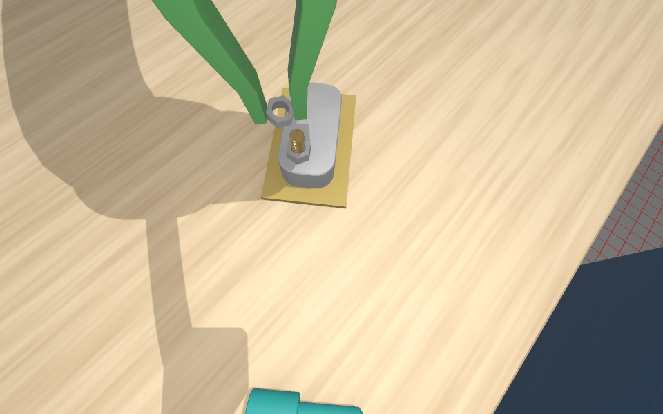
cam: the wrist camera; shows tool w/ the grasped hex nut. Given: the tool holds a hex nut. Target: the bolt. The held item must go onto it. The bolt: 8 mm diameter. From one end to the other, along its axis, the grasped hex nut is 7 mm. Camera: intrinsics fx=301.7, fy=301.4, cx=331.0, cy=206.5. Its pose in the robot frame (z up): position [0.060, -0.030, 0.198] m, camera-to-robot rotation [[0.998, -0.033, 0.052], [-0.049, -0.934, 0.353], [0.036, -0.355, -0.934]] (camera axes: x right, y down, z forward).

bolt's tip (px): [296, 134]
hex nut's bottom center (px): [280, 115]
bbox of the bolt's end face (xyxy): [289, 128, 304, 140]
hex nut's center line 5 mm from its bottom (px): [280, 110]
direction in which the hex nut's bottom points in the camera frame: [-0.17, 0.16, 0.97]
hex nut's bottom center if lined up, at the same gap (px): [295, 125]
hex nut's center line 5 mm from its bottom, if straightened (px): [279, 108]
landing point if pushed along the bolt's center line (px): [282, 124]
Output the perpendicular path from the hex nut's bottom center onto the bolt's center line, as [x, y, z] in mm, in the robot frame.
[7.7, -6.4, 0.0]
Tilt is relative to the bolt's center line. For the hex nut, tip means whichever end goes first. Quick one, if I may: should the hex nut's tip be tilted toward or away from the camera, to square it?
Toward
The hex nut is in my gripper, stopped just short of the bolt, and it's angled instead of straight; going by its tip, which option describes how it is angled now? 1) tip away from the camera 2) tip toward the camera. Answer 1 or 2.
1
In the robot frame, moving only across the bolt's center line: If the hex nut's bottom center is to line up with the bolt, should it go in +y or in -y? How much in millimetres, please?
-y, 6.4 mm
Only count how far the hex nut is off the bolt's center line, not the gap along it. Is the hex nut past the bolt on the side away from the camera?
Yes
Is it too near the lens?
No
